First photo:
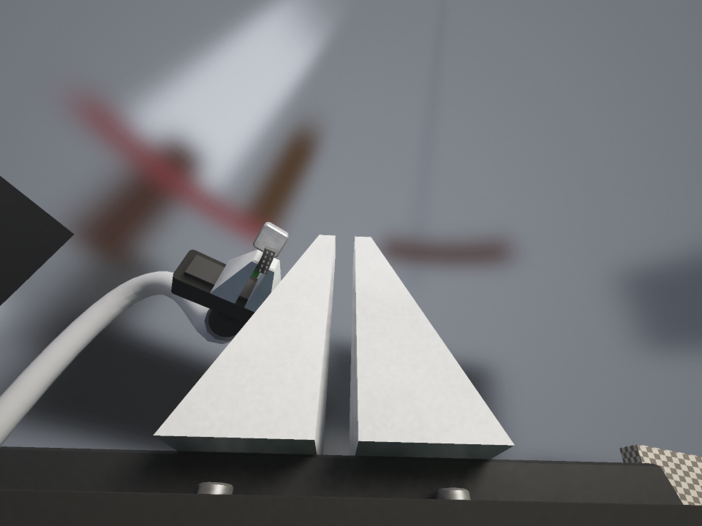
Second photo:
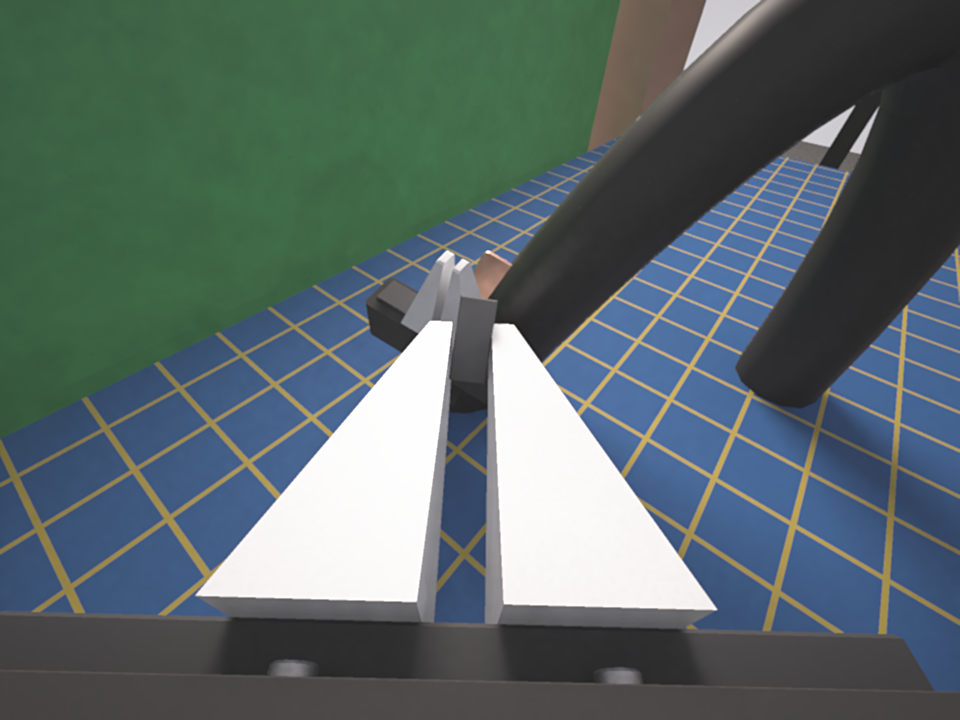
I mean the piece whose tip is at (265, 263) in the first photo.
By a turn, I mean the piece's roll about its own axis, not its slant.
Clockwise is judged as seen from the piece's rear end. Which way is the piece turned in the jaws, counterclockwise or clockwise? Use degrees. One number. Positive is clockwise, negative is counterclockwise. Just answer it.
6
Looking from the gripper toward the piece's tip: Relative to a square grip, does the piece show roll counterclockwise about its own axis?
no
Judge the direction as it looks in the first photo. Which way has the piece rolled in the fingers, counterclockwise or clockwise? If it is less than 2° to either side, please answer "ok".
counterclockwise
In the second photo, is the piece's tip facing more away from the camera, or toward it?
away
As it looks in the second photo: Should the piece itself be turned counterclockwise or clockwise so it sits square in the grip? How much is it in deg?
counterclockwise, 6°
